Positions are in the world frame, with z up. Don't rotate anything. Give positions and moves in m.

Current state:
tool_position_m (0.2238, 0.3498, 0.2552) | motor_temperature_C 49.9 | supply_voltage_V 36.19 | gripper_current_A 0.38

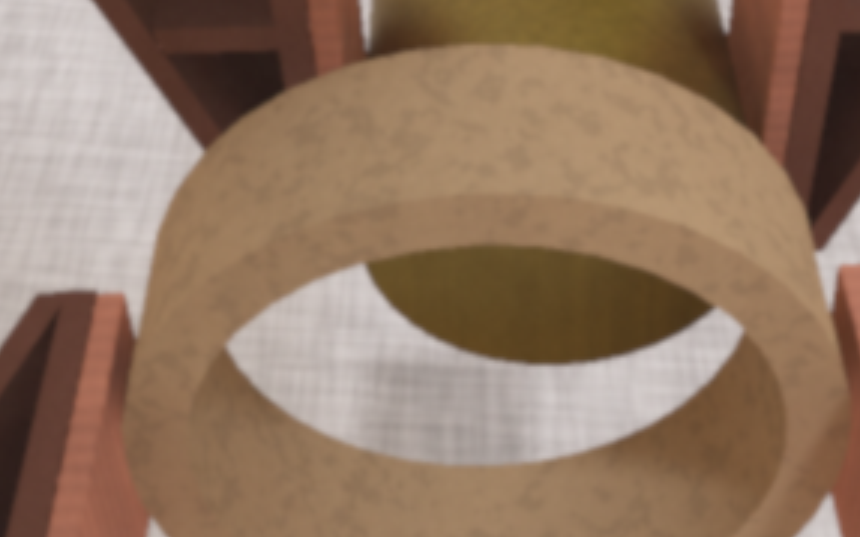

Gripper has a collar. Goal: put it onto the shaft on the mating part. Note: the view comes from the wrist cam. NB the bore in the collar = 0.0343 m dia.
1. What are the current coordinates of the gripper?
(0.2238, 0.3498, 0.2552)
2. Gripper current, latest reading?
0.38 A
